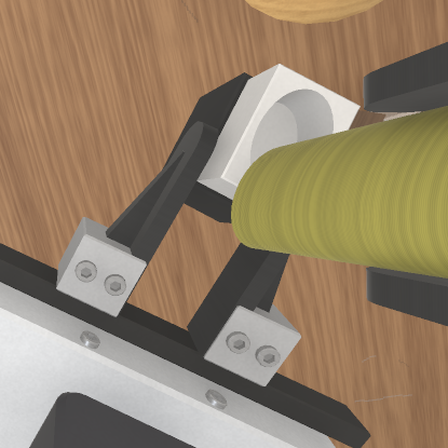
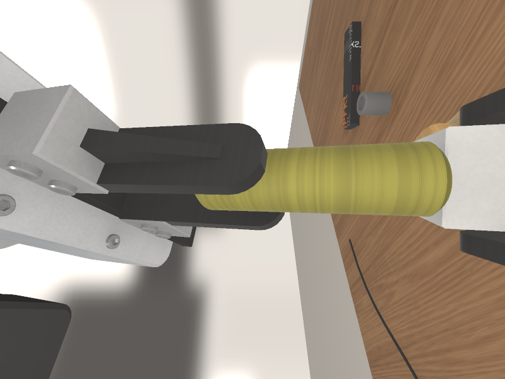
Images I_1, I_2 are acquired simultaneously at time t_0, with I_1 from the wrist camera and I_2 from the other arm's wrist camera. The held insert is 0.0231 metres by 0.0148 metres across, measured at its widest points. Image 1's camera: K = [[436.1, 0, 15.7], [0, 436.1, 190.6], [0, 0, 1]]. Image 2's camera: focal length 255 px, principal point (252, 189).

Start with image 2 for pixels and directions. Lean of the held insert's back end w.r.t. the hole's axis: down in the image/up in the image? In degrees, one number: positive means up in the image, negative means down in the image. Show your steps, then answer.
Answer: Tip at (429, 178)
30 mm back along its center line: (281, 179)
If it were straight, that would be at (281, 178)
The difference has a component of 1.7 px down in the image
At about 4.25 px/mm, that's 1.7 / 4.25 = 0.4 mm
Its back end leans asin(0.4 / 30) = 1° that way, so its tip points up in the image
=> -1
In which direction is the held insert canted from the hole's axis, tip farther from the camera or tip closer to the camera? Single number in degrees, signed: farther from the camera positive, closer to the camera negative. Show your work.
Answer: If it were straight, the held insert would be seen about 72° from end-on
It's seen about 73° from end-on
Its back end leans 73 - 72 = 1° farther from the camera, so its tip points closer to the camera
=> -1
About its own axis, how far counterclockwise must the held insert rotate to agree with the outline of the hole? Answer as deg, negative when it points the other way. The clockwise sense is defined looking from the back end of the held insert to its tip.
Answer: +3
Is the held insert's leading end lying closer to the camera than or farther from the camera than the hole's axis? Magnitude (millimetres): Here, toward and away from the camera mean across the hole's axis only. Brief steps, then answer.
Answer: Image 2: tip at (429, 178), hole at (420, 177)
Image 1: tip at (269, 197), hole at (291, 141)
Let g be the gap along the axis, d the offset away from image 2's camera, and s the offset downward in image 2
s ≈ 0.2 mm
In image 2 it looks -1.5 mm out along the axis: 0.96 g + 0.28 d = -1.5
In image 1 it looks 10.4 mm across the axis (down is positive): -0.77 d - 0.64 s = 10.4
Solving: g = 2.4 mm, d = -13.7 mm
=> 13.7 mm closer
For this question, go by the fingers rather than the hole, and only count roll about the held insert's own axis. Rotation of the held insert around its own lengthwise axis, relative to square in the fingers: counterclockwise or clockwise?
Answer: clockwise
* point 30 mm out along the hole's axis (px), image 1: (422, 112)
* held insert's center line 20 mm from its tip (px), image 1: (340, 193)
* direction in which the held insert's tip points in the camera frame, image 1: [0.00, 0.05, 1.00]
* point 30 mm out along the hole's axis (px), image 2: (298, 177)
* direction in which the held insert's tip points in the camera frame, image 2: [0.95, 0.00, -0.31]
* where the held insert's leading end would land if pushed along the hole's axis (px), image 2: (443, 178)
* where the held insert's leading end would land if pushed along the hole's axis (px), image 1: (262, 197)
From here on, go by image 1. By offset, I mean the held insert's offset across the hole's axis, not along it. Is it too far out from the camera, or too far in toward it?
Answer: Too far in toward the camera, 8.0 mm.
